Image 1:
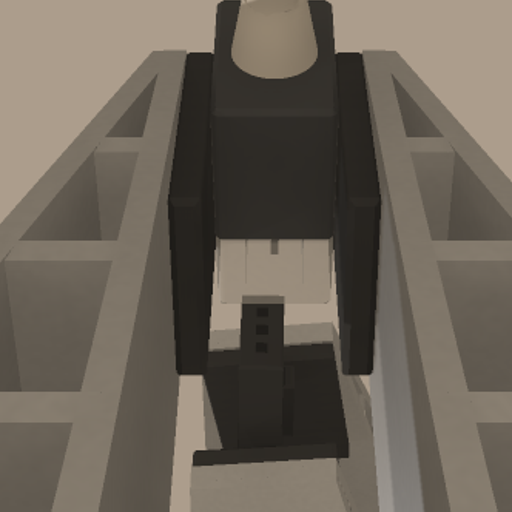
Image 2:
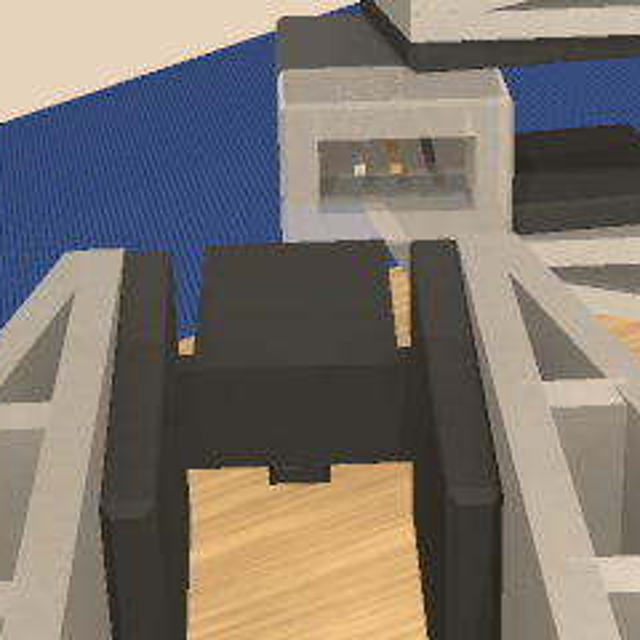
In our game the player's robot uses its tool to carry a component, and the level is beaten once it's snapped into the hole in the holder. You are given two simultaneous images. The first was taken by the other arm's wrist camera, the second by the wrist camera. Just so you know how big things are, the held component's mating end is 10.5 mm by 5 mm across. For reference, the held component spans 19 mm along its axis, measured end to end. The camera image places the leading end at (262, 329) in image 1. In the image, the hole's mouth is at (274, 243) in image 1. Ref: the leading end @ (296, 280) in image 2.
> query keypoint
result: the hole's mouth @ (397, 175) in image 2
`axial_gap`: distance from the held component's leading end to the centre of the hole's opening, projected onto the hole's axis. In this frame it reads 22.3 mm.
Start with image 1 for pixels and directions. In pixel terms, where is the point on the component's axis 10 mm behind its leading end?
(261, 382)
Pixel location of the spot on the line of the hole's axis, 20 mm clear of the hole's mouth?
(274, 370)
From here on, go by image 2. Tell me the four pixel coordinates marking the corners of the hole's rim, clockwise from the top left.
(317, 140), (476, 136), (475, 209), (319, 214)
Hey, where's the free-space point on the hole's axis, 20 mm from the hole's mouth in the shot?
(418, 284)
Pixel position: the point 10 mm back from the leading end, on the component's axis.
(296, 346)
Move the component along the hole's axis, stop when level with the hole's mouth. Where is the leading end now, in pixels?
(290, 159)
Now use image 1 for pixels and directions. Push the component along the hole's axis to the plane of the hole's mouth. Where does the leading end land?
(260, 190)
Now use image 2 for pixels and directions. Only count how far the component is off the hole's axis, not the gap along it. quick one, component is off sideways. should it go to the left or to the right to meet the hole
to the right
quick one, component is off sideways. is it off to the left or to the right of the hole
to the left
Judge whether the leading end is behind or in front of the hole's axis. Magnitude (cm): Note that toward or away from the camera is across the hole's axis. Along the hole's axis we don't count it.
0.22 cm in front
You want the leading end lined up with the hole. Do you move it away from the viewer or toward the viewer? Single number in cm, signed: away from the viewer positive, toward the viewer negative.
0.22
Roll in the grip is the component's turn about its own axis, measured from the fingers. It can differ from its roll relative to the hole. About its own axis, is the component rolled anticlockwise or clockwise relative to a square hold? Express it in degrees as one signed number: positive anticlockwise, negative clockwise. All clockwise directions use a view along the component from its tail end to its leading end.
0
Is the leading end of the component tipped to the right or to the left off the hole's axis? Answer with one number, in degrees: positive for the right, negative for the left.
1
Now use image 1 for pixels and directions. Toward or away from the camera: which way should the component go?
Toward the camera
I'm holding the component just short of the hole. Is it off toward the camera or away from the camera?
It's off away from the camera.
